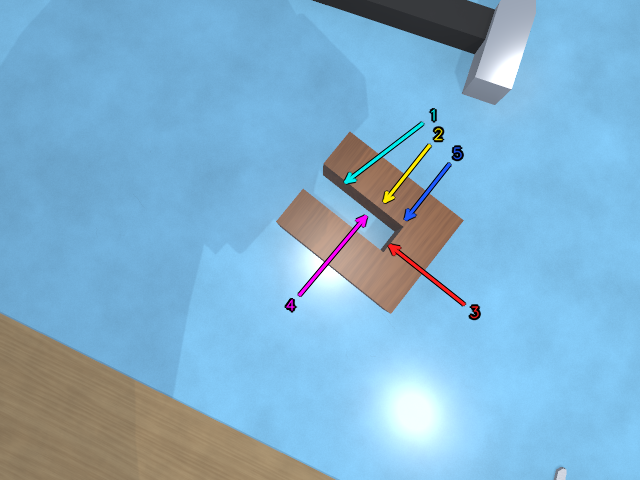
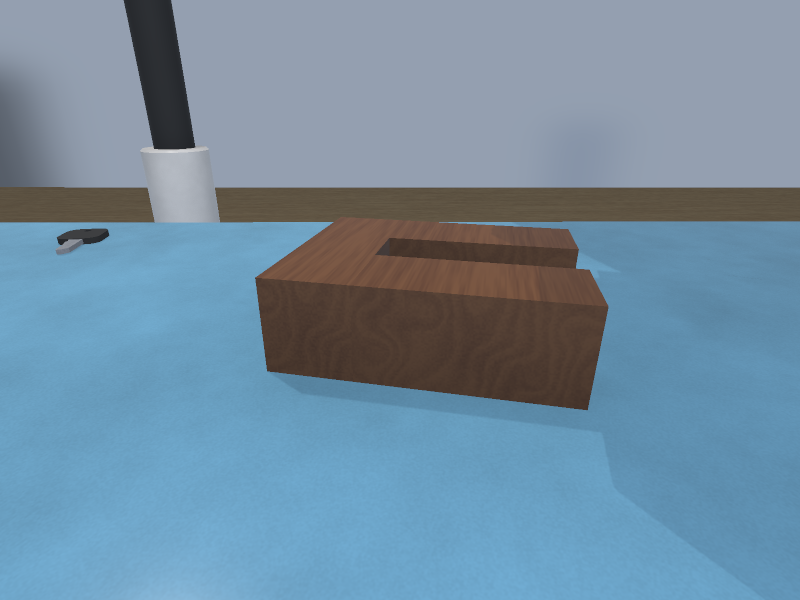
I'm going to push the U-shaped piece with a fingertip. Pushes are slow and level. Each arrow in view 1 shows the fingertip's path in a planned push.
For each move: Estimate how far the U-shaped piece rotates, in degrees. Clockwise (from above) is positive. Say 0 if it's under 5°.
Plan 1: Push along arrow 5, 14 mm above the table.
15
